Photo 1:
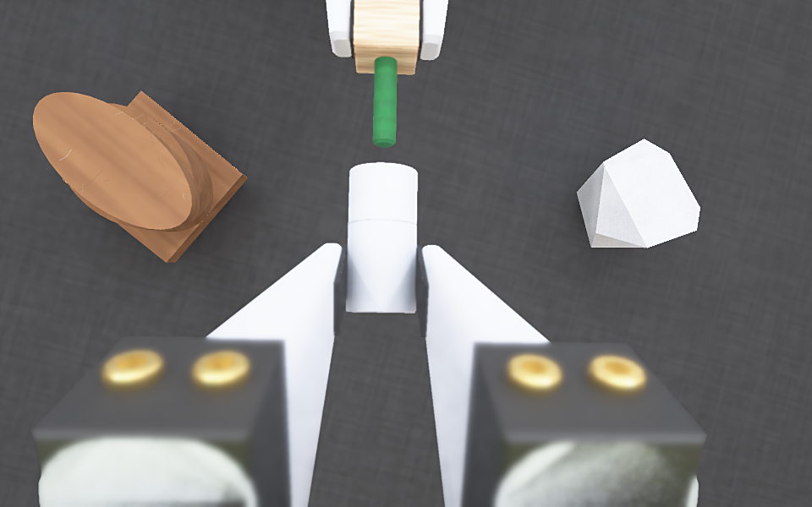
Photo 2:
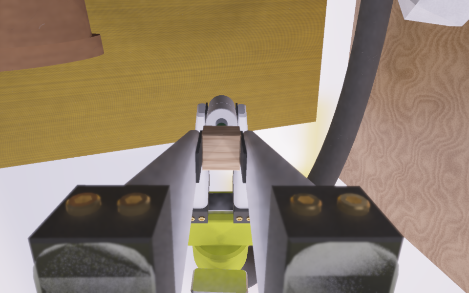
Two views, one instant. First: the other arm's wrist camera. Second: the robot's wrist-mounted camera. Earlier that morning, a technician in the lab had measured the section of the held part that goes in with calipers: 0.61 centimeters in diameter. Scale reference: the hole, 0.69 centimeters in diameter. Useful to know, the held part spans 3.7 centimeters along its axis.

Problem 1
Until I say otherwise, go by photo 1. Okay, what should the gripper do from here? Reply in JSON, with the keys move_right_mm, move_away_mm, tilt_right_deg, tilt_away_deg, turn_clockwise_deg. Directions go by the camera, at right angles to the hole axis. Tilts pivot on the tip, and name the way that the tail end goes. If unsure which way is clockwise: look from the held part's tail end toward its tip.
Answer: {"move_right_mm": 0.0, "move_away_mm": -0.1, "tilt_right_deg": 0, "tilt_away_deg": 0, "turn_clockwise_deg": 0}
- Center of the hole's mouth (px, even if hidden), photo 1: [383, 171]
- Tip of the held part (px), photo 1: [384, 144]
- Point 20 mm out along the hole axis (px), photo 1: [385, 98]
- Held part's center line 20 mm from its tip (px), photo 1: [385, 72]
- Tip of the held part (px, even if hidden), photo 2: [221, 127]
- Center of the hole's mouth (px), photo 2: [221, 124]
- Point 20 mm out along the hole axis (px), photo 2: [221, 135]
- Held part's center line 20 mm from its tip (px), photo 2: [221, 140]
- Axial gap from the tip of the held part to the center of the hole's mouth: 7.2 mm
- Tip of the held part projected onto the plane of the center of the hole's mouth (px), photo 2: [221, 123]
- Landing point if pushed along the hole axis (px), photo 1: [383, 171]
